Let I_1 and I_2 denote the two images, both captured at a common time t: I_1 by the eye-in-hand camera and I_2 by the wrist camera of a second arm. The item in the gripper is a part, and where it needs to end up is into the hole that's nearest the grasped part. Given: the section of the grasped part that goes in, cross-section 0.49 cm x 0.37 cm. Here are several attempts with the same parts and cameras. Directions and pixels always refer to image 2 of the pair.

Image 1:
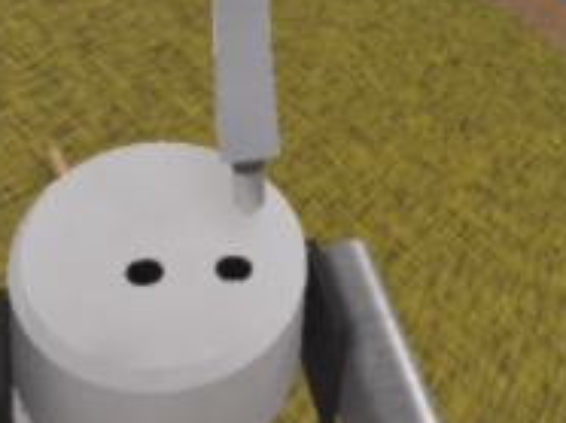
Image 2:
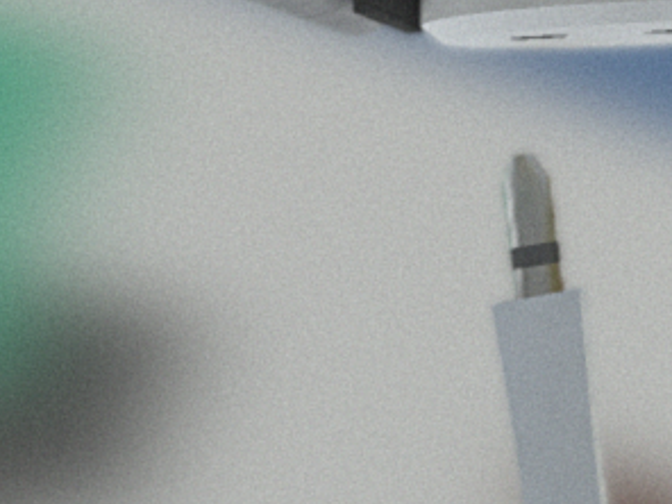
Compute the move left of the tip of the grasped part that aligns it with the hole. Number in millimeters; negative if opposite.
-2.0
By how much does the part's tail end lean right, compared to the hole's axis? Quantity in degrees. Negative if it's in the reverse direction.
+5
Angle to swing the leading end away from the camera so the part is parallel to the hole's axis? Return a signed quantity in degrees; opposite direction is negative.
-6
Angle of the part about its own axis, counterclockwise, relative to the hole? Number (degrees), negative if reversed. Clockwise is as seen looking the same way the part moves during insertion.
+2

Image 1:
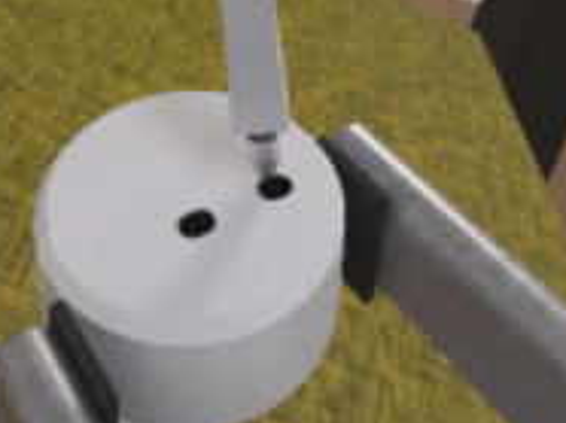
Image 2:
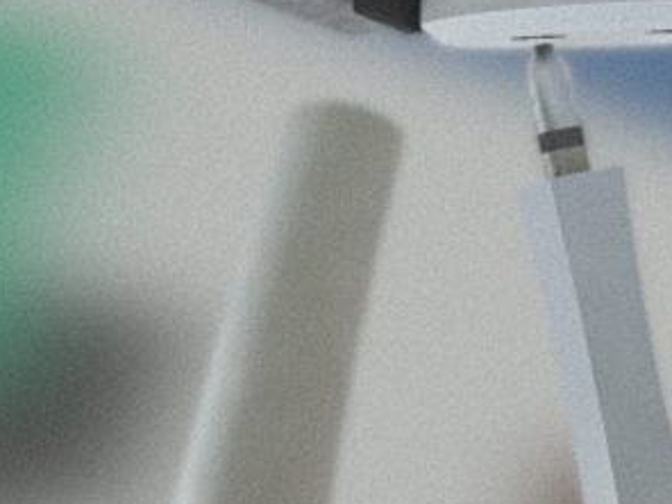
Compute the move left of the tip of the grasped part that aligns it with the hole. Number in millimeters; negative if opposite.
+0.3
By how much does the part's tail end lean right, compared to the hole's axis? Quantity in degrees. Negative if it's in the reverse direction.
+9
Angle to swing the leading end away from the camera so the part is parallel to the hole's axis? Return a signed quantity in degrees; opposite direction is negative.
-6
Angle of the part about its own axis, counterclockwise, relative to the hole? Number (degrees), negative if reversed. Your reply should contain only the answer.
-31

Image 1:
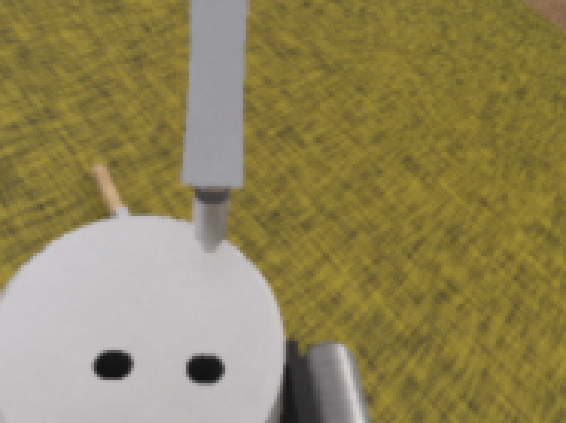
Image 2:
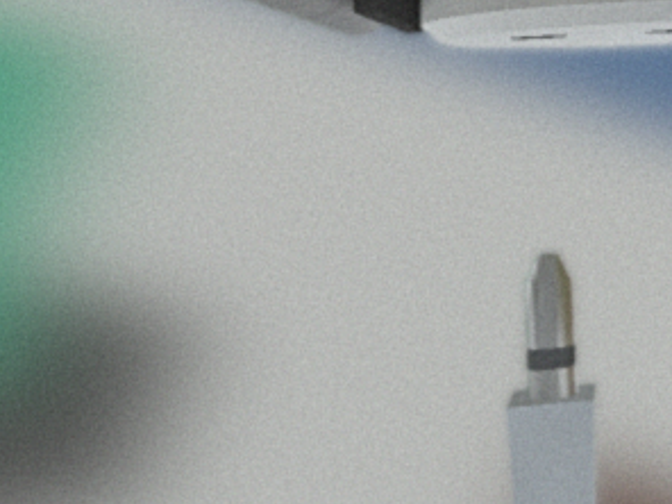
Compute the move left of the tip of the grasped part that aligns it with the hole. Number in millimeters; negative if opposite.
0.0
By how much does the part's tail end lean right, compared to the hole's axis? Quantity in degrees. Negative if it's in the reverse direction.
0
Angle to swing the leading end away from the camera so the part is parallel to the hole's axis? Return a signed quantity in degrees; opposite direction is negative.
0
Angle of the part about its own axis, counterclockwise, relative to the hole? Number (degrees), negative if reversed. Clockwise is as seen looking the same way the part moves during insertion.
0
